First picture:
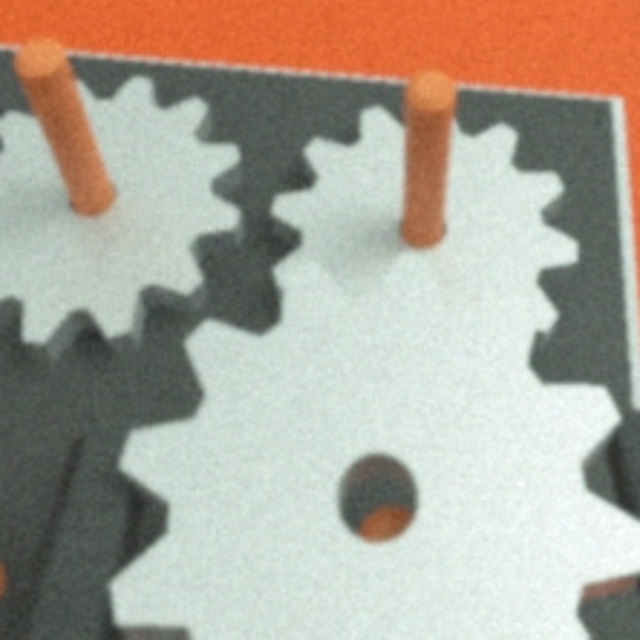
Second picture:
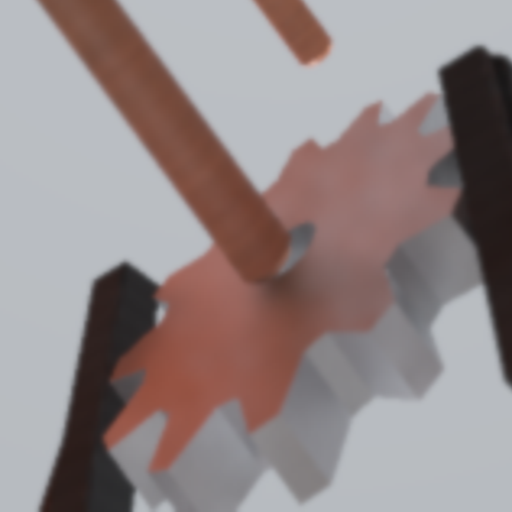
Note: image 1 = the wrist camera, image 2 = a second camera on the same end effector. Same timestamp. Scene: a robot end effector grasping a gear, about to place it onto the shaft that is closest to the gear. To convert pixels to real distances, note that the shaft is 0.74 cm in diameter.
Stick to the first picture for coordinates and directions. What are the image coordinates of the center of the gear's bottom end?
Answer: (378, 519)
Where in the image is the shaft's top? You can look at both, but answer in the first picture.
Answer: (392, 541)
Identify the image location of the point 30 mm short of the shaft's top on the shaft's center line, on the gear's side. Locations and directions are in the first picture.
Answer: (395, 442)
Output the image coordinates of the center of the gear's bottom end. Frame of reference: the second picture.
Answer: (287, 249)
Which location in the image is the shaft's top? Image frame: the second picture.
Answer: (273, 266)
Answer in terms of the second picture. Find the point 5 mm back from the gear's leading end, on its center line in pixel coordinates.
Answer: (312, 284)
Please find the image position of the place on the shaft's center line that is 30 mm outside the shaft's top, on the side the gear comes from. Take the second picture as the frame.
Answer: (427, 476)
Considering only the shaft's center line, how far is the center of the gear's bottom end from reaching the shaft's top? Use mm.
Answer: 0.2 mm
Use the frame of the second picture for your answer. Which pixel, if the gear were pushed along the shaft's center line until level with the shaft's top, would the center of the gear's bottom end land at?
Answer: (286, 248)
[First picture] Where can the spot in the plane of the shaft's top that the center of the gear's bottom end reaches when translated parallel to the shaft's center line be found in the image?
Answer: (378, 519)
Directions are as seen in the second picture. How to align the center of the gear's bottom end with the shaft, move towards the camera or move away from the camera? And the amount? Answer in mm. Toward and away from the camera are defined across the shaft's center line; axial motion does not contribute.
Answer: 0.9 mm towards
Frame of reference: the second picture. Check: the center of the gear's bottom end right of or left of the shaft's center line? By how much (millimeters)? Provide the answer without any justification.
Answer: 2.4 mm right
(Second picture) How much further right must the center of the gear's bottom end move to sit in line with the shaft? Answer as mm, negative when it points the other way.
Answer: -2.4
